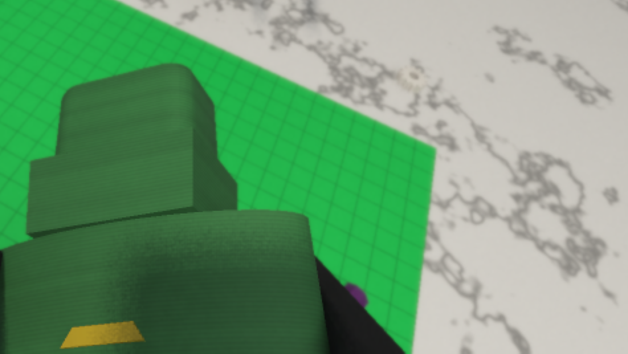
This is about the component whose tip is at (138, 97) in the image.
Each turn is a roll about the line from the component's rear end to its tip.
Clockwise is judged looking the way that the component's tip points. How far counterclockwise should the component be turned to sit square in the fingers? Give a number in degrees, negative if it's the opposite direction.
-24
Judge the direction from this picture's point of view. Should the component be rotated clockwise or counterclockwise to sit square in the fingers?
clockwise
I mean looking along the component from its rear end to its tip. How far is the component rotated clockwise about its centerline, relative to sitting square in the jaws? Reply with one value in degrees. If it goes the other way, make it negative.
-24
